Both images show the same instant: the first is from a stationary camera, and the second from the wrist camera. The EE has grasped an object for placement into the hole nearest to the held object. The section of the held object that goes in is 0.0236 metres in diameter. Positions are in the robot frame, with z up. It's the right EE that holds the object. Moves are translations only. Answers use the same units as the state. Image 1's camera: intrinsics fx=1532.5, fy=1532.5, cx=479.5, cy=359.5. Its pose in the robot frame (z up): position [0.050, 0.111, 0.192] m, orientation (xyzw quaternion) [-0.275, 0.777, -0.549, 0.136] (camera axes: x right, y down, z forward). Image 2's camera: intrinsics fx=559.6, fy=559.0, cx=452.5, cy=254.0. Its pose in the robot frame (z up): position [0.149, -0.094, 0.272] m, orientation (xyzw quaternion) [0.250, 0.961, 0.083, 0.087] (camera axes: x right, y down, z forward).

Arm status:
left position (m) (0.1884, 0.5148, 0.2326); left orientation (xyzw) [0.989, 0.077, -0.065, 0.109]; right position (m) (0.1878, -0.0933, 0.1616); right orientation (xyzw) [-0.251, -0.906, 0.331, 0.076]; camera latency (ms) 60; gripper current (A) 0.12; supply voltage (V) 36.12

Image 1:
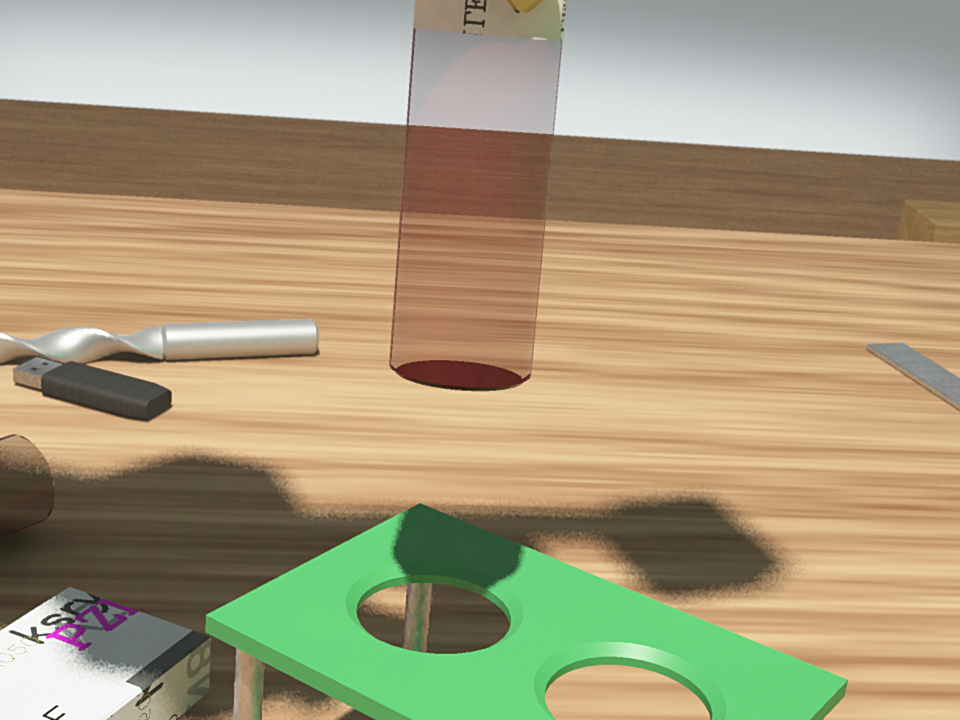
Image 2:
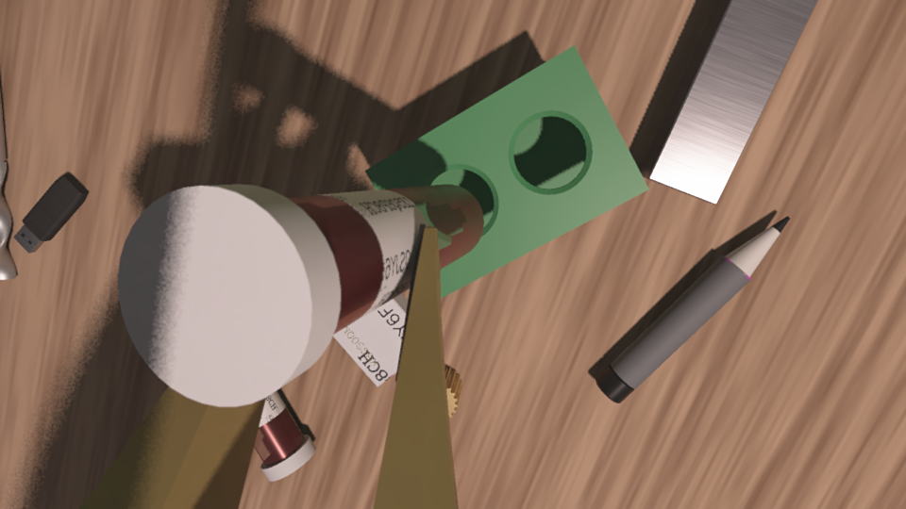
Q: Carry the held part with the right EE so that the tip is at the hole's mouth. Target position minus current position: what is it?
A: (0.0015, -0.0011, -0.0449)

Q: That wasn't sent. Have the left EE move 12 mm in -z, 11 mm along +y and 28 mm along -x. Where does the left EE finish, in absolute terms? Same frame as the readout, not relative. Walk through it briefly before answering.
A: Now at (0.1884, 0.5148, 0.2326)
Move by (-0.0280, 0.0110, -0.0120)
x: 0.1884 - 0.0280 = 0.1604
y: 0.5148 + 0.0110 = 0.5258
z: 0.2326 - 0.0120 = 0.2206
Answer: (0.1604, 0.5258, 0.2206)

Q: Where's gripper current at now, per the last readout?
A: 0.12 A
